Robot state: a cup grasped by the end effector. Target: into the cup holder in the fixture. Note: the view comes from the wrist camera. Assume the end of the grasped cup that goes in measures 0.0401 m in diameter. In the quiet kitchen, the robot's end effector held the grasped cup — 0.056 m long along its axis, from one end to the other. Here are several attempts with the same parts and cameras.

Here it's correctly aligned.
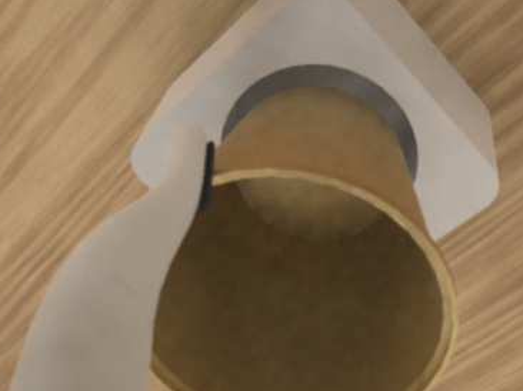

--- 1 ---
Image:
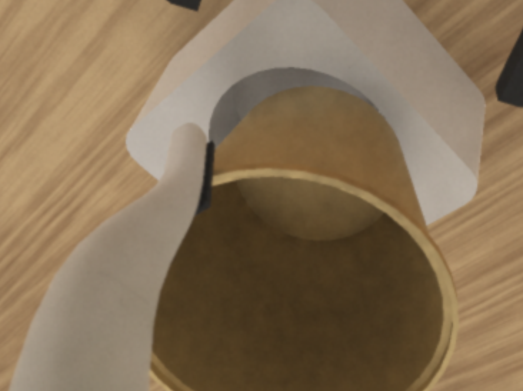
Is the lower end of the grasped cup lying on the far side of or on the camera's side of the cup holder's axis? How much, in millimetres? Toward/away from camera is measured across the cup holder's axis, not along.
camera's side, 4 mm
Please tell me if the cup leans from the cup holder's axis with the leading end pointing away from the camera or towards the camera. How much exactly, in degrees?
away, 10°
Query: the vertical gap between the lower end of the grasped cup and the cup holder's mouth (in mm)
9 mm
